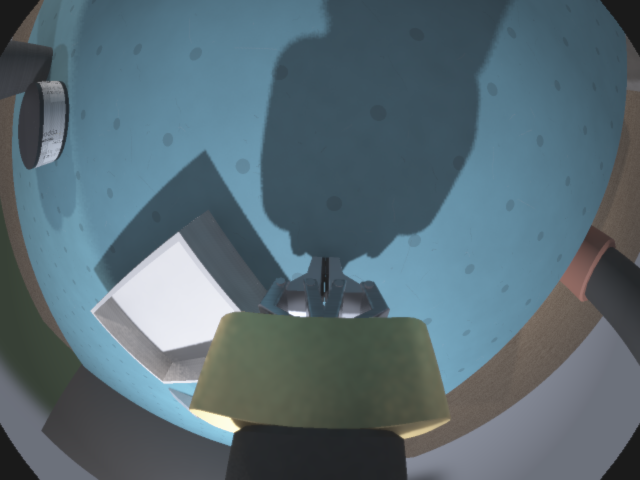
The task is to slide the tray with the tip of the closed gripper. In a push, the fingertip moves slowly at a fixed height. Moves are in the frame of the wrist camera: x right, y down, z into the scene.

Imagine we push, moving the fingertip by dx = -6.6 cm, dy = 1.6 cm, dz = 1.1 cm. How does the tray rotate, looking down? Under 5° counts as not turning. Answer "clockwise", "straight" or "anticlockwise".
straight

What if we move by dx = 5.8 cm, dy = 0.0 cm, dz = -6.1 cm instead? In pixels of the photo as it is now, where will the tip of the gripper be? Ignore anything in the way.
(467, 288)

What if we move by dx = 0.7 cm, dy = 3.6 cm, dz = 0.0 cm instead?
(335, 326)

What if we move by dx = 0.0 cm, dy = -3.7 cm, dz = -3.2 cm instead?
(326, 204)
